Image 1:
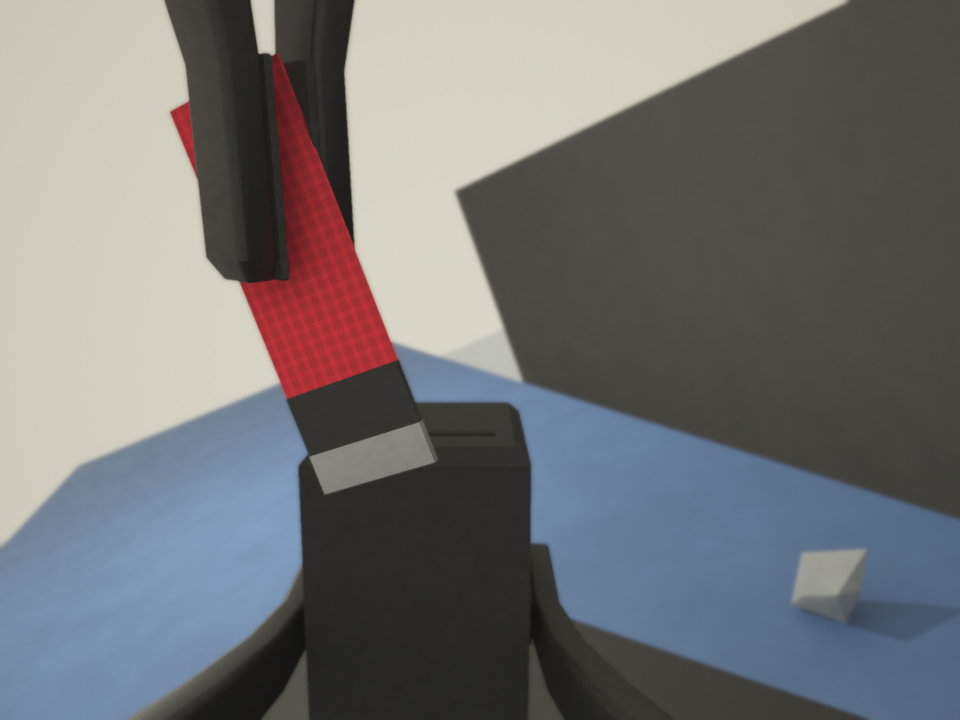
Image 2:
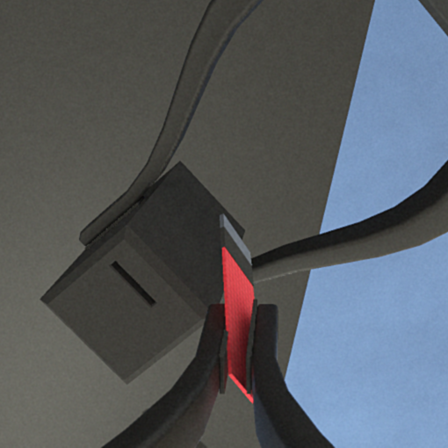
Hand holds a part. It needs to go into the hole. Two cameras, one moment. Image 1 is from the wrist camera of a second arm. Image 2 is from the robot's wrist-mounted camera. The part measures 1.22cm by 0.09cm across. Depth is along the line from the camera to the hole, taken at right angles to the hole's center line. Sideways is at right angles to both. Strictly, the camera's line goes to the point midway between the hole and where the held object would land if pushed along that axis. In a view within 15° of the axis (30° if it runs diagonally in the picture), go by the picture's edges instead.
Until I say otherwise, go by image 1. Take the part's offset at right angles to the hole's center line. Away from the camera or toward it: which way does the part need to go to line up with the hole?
away
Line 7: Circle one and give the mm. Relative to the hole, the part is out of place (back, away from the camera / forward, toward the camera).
Forward, toward the camera, 26.2 mm
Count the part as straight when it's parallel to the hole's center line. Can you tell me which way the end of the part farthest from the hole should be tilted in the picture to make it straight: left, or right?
Right
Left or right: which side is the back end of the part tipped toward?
Left
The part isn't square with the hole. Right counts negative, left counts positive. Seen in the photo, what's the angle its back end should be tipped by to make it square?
-20°
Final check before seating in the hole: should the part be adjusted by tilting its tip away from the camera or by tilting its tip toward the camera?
It should be adjusted by tilting its tip 5° away from the camera.
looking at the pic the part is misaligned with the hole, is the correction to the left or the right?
to the right
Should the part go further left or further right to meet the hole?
right
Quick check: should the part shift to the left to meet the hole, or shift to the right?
It should shift to the right.
